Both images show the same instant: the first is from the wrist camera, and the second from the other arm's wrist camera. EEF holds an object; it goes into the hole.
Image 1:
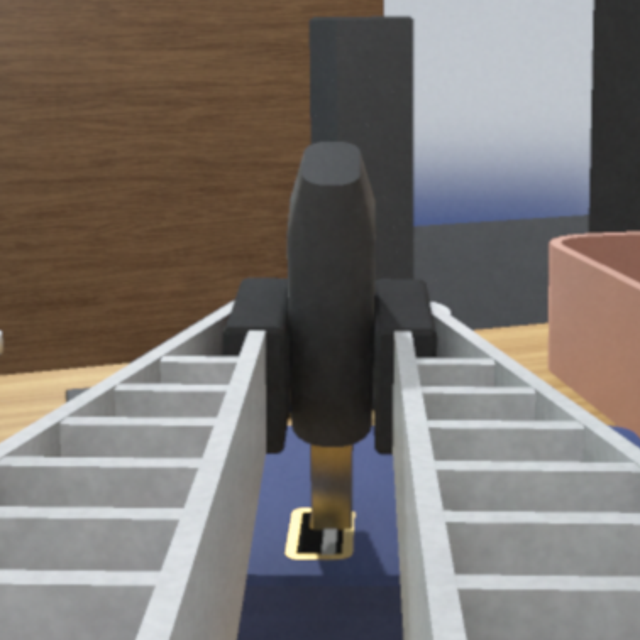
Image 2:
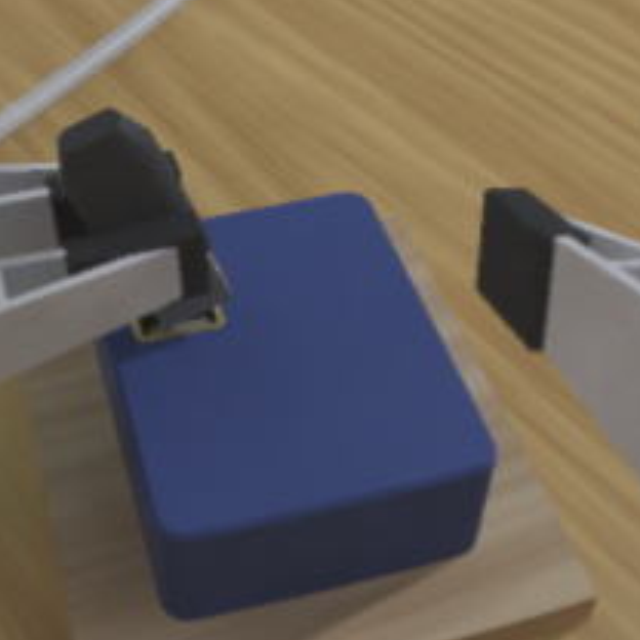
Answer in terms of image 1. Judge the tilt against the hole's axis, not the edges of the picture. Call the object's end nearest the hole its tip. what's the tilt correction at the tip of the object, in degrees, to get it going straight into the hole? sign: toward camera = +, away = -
+20°
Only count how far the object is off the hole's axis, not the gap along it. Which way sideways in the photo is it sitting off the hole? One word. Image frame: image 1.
right
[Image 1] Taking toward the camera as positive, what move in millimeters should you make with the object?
3 mm
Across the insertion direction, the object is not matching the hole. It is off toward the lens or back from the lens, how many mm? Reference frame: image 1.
Back from the lens, 3 mm.
